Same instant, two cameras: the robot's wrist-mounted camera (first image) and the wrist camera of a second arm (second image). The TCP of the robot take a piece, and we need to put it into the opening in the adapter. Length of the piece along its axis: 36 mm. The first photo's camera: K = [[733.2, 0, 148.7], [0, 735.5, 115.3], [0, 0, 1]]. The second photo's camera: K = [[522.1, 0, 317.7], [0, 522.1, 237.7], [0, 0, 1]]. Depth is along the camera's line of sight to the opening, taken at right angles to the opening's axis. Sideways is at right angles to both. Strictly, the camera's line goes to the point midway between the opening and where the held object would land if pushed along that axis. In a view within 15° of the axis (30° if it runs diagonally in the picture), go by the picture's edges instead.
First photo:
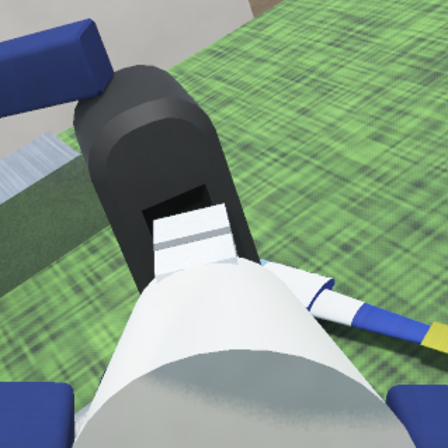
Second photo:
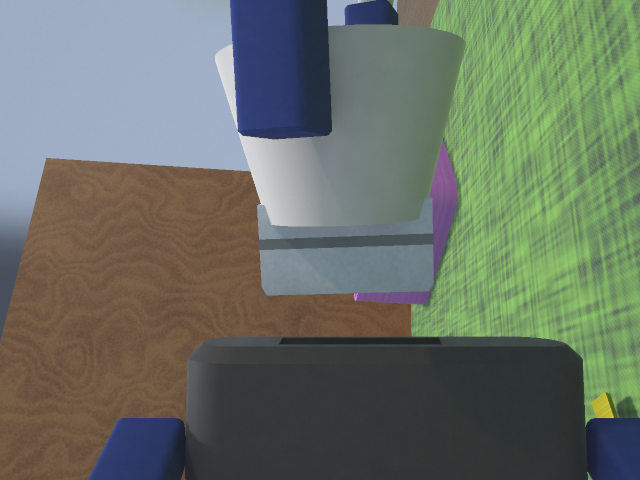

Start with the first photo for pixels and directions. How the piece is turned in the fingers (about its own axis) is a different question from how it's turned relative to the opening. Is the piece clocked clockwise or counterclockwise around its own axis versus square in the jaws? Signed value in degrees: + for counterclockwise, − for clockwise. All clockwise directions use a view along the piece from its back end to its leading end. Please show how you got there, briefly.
Across its leading end, its midline runs from [179, 296] to [242, 281]
Square in the fingers, that would run from [178, 288] to [243, 289]
So it's rolled about 16° counterclockwise
Final answer: 16
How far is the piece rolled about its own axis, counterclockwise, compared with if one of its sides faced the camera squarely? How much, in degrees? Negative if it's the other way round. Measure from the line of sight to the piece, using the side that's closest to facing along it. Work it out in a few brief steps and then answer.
Across its leading end, its midline runs from [179, 296] to [242, 281]
Square to the camera, that would run from [178, 293] to [243, 284]
So it's rolled about 6° counterclockwise
Final answer: 6
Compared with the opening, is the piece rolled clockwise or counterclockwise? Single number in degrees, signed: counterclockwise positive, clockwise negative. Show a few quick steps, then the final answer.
Across its leading end, its midline runs from [179, 296] to [242, 281]
Matched to the opening, that would run from [179, 298] to [242, 279]
So it's rolled about 4° clockwise
Final answer: -4
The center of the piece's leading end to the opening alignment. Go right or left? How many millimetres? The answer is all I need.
0.1 mm right
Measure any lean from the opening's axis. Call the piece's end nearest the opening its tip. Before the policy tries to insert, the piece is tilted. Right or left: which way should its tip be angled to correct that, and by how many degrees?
Left, 11 degrees
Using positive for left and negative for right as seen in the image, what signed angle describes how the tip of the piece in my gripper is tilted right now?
-11°
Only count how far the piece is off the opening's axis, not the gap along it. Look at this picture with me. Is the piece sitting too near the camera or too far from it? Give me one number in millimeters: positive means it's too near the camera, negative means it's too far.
+2.6 mm
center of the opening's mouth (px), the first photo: [201, 269]
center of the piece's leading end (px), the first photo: [210, 288]
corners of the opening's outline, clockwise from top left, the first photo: [141, 210], [205, 183], [255, 323], [197, 349]
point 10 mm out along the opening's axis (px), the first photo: [221, 307]
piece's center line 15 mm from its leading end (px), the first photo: [221, 362]
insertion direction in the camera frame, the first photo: [-0.22, -0.33, 0.92]
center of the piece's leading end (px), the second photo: [347, 287]
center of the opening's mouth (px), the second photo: [363, 340]
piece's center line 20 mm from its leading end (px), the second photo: [342, 161]
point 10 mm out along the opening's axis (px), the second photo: [363, 278]
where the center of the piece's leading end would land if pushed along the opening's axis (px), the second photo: [347, 341]
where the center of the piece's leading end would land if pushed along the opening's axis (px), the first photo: [193, 257]
